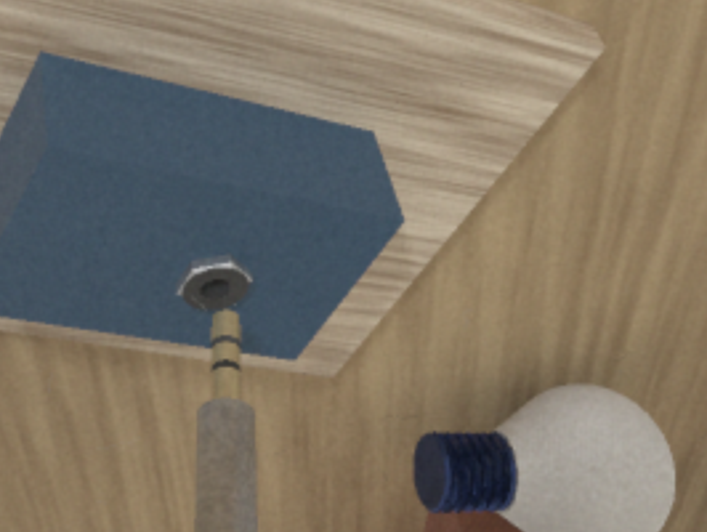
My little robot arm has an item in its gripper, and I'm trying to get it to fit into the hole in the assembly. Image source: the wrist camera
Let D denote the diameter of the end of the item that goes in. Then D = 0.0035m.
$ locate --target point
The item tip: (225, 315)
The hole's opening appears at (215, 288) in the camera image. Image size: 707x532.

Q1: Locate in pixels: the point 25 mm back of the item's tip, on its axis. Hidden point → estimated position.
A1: (225, 502)
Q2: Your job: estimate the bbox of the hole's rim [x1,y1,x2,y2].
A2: [200, 279, 230, 298]
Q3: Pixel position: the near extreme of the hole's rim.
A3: (213, 279)
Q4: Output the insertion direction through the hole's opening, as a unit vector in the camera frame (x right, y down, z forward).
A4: [-0.16, -0.66, 0.74]
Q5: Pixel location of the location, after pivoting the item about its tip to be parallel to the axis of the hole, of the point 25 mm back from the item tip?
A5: (261, 498)
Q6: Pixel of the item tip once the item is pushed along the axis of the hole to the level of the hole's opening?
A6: (218, 276)
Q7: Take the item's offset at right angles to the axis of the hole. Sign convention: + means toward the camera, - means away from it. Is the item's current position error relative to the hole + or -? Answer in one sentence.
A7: The error is +.
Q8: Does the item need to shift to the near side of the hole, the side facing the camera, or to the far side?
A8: far
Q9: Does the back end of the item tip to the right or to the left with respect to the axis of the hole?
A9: Left
